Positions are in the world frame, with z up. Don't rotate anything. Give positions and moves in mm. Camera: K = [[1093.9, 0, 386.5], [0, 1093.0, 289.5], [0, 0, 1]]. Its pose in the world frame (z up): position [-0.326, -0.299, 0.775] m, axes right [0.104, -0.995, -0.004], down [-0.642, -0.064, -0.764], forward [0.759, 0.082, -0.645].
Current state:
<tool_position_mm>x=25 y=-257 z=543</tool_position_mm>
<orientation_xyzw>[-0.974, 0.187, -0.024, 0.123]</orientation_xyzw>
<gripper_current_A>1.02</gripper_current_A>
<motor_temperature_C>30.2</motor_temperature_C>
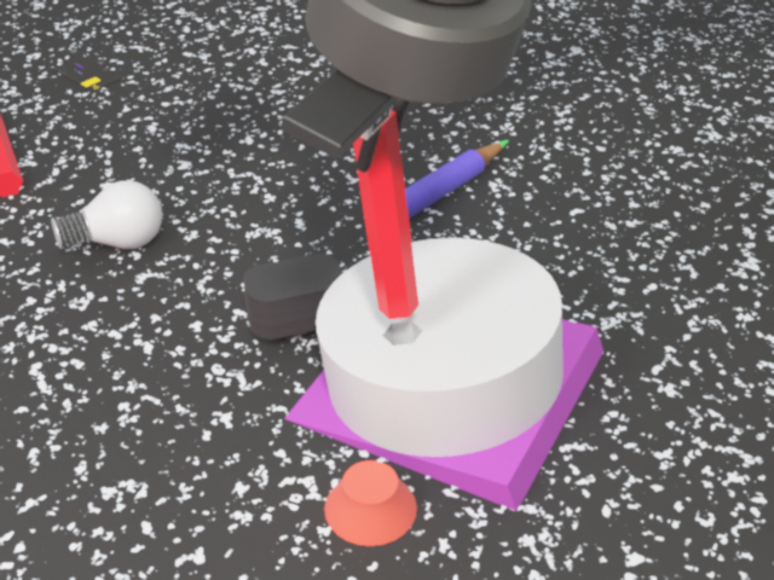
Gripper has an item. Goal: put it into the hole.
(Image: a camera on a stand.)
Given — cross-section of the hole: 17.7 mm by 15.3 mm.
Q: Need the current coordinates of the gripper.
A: x=25 y=-257 z=543
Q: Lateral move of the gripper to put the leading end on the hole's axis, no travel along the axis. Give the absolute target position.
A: x=25 y=-257 z=543
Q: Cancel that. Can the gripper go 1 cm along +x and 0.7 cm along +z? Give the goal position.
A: x=35 y=-257 z=550
